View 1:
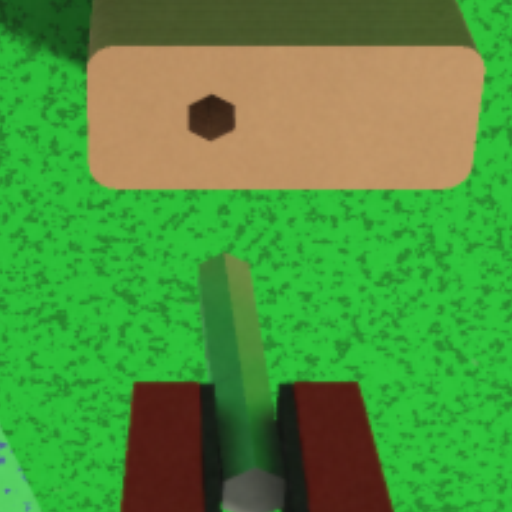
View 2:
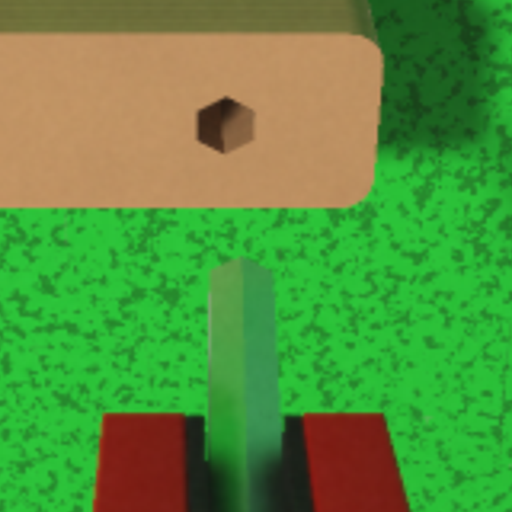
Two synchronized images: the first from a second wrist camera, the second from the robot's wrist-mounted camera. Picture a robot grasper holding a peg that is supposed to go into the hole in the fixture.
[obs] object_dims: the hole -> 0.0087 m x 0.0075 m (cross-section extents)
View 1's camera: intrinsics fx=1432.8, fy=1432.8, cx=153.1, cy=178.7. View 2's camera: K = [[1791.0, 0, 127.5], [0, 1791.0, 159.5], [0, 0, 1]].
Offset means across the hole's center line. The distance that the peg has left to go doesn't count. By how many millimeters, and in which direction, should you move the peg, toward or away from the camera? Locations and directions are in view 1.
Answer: 2.8 mm toward the camera
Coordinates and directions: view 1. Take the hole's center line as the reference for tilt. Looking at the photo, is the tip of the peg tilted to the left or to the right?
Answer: To the left.
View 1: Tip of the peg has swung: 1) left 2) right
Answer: 1
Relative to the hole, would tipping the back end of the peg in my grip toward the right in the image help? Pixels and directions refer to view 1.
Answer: No
